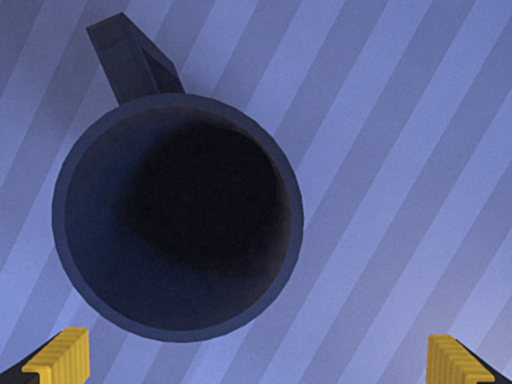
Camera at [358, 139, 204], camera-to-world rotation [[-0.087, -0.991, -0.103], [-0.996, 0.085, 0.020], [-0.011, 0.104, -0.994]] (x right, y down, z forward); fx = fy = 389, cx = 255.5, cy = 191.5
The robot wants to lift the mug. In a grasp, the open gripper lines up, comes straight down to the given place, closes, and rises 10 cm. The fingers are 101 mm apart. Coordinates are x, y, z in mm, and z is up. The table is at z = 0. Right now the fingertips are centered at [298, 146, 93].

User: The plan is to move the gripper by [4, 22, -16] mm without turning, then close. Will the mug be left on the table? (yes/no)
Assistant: yes

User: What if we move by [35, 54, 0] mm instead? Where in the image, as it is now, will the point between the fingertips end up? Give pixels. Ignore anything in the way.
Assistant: [65, 256]

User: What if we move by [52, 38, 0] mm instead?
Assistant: [111, 192]

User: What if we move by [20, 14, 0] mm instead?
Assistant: [203, 294]

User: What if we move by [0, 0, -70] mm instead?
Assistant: [258, 279]
